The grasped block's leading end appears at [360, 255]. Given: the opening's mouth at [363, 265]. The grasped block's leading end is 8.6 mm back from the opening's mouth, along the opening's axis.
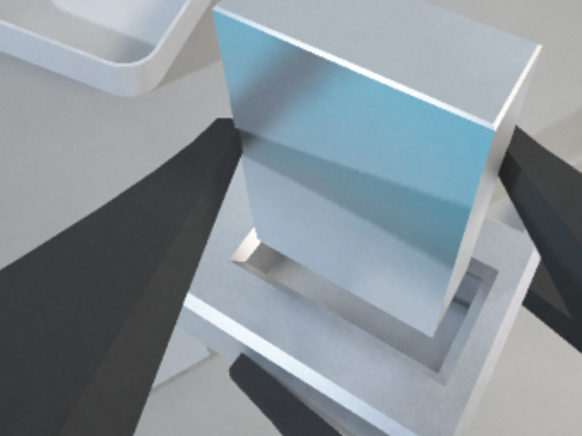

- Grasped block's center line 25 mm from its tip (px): [364, 170]
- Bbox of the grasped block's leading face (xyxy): [256, 184, 466, 338]
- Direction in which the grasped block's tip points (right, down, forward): [-0.01, 0.66, 0.75]
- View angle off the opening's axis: 26.9 deg
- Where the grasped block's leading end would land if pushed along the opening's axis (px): [358, 277]
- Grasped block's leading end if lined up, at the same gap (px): [365, 242]
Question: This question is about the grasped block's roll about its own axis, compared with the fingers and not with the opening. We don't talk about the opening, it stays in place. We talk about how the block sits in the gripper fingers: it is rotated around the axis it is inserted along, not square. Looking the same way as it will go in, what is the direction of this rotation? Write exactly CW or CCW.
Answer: CW
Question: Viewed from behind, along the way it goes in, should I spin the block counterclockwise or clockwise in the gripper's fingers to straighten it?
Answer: counterclockwise
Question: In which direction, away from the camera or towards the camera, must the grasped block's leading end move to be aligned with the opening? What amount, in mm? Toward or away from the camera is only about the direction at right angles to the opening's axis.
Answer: 2.5 mm away
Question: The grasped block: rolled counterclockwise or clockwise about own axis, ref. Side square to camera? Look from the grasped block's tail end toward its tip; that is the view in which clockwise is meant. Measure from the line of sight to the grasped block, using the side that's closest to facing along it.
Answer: Clockwise
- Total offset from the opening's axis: 2.6 mm
